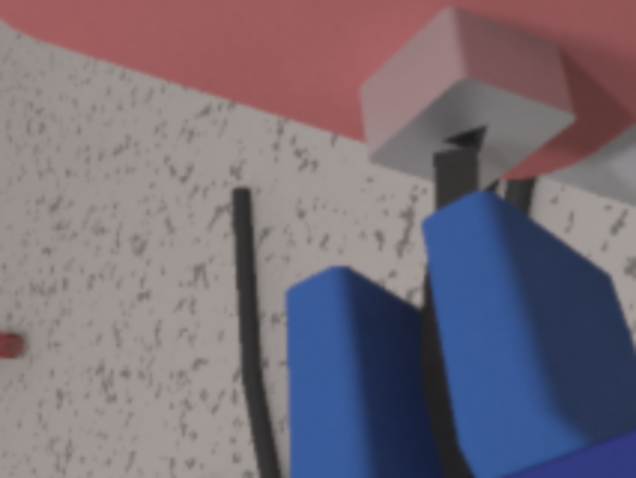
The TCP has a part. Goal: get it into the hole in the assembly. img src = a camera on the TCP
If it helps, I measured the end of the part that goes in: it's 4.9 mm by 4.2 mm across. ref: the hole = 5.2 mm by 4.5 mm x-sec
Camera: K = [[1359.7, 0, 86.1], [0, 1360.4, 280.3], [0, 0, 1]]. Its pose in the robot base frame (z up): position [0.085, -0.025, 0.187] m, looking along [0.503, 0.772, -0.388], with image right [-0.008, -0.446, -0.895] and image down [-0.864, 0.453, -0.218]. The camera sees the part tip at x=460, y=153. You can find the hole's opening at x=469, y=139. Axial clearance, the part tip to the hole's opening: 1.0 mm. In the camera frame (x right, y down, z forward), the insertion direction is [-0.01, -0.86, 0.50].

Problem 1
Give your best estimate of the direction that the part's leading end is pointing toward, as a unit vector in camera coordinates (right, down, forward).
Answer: [0.06, -0.94, 0.35]

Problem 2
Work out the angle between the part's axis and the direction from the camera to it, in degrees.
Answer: 64°

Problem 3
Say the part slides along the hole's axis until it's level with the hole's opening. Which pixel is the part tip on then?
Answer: x=458, y=145

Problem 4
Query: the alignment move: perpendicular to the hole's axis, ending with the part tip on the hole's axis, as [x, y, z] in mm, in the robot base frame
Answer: [0.0, -1.4, -0.3]

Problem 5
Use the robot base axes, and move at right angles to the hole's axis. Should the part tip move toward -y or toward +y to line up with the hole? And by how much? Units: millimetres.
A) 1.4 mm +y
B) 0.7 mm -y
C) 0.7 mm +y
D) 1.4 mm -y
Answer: D

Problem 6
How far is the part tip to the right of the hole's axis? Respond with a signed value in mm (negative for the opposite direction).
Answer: -1.2

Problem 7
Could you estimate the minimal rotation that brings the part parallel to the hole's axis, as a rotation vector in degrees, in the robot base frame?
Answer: [0, 1, 11]

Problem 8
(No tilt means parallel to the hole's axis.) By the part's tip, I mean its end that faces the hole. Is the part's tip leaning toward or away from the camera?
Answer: It's leaning toward the camera.

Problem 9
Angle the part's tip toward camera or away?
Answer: away
